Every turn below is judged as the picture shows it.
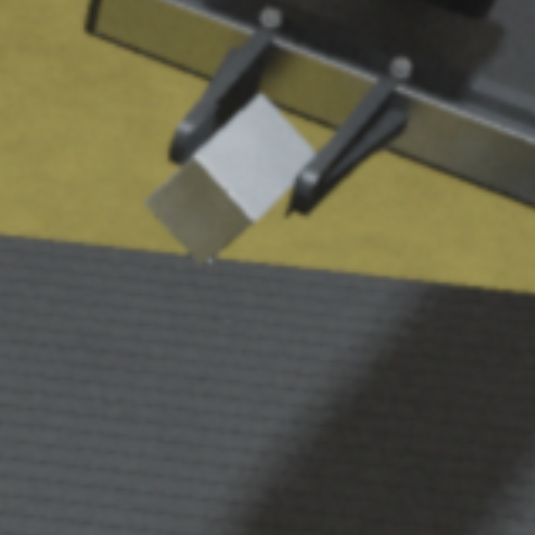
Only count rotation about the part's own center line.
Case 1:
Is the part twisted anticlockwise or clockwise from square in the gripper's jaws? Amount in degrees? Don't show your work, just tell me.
29° clockwise
